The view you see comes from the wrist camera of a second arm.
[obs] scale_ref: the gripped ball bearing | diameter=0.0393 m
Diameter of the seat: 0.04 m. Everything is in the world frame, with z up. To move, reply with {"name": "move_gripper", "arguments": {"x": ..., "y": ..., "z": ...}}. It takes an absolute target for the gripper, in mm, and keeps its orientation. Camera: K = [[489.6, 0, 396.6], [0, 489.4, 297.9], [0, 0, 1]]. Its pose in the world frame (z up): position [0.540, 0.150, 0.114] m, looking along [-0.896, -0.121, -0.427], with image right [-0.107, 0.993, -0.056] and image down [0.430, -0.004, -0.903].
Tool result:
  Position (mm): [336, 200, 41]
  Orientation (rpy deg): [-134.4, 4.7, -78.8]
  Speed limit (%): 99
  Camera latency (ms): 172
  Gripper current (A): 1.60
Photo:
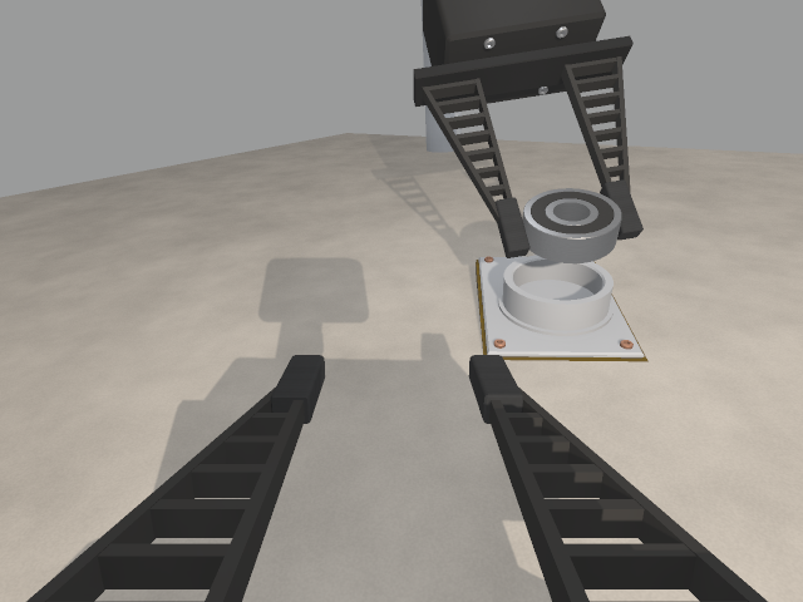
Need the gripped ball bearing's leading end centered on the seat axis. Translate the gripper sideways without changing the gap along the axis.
{"name": "move_gripper", "arguments": {"x": 334, "y": 198, "z": 41}}
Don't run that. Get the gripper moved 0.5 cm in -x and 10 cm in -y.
{"name": "move_gripper", "arguments": {"x": 331, "y": 100, "z": 41}}
